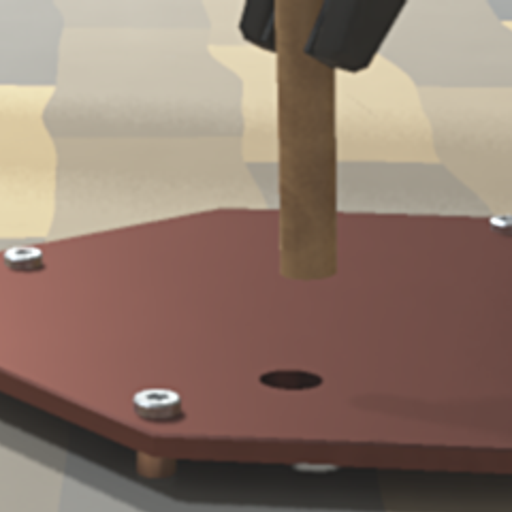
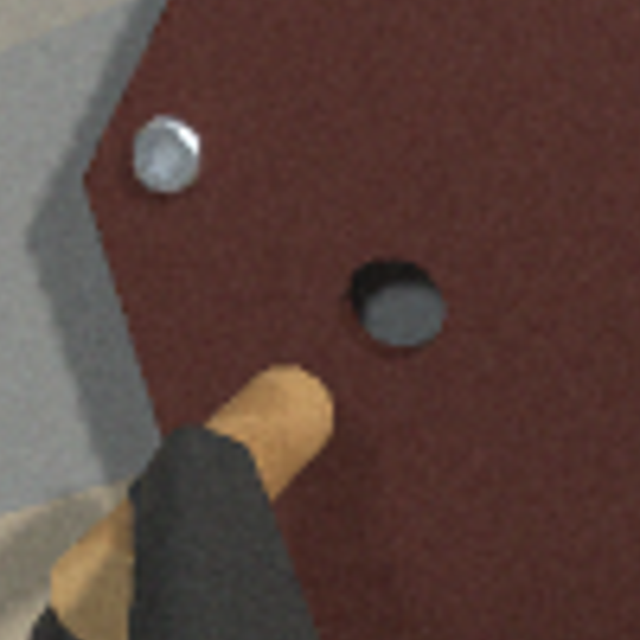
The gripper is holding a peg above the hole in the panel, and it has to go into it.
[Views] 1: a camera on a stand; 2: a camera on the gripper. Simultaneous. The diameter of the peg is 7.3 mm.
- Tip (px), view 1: (309, 272)
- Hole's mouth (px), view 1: (291, 379)
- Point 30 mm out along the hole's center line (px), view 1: (300, 153)
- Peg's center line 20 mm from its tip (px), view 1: (306, 114)
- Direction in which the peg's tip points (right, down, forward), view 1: [0.05, 0.90, 0.42]
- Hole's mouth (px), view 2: (391, 309)
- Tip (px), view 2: (287, 412)
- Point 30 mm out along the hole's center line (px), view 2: (277, 456)
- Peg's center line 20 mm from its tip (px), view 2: (190, 510)
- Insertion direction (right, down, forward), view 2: [0.42, -0.47, 0.78]
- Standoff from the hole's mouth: 15.9 mm
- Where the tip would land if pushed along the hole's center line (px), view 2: (345, 339)
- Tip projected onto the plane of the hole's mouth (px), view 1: (303, 390)

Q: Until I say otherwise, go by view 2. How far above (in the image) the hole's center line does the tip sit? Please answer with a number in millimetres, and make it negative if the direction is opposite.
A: -3.2

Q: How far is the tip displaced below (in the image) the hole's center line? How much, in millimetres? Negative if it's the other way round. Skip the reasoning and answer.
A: +3.2

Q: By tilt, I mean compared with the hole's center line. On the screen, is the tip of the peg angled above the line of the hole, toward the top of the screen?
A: No

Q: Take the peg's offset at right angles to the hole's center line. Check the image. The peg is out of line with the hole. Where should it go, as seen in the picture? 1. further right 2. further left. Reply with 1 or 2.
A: 1

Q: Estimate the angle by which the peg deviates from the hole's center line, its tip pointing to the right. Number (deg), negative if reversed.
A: +2

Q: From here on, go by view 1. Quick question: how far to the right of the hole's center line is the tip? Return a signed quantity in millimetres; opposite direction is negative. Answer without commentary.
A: +1.7

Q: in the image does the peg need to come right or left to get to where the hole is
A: left
